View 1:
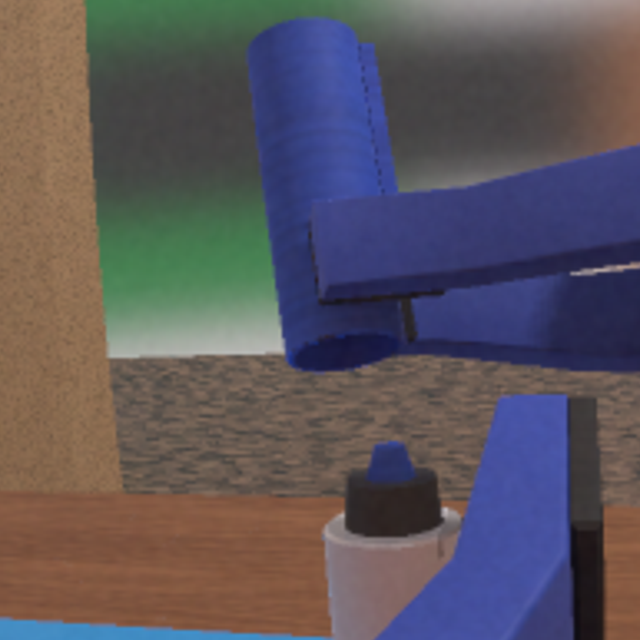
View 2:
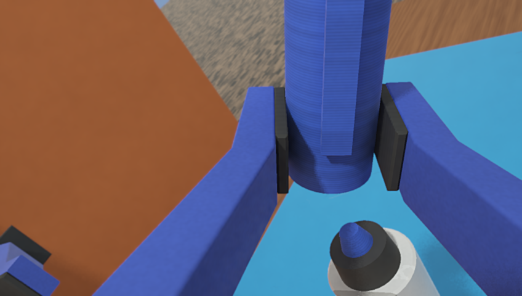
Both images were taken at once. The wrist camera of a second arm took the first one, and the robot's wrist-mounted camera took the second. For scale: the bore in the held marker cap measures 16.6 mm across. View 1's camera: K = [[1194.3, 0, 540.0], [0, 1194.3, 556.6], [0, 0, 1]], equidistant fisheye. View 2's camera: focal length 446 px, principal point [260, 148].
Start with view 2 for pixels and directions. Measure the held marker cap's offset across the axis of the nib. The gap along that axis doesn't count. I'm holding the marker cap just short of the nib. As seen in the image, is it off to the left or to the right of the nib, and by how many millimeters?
To the right, 3.5 mm
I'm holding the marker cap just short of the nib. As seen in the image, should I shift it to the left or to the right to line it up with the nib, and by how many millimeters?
To the left, 3.5 mm
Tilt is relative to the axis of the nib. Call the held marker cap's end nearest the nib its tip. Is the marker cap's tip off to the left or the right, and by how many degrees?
The left, 26°
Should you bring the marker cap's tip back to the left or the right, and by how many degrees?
The right, 26°
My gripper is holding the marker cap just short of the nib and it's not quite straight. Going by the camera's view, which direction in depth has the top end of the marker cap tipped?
Toward the camera
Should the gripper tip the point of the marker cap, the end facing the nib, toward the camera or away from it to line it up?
Toward the camera
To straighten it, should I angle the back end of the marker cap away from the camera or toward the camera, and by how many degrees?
Away from the camera, 7 degrees
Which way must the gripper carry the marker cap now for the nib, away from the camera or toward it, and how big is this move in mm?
Toward the camera, 4.6 mm.
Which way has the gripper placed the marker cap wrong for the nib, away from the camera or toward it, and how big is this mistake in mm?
Away from the camera, 4.6 mm.
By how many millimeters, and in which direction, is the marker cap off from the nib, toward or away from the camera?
4.6 mm away from the camera
